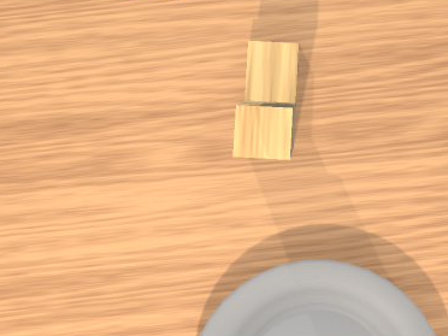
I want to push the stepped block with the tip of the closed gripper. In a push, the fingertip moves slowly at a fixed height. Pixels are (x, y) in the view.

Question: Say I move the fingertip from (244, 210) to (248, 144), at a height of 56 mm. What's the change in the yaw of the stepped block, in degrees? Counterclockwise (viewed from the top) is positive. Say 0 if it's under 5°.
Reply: -13
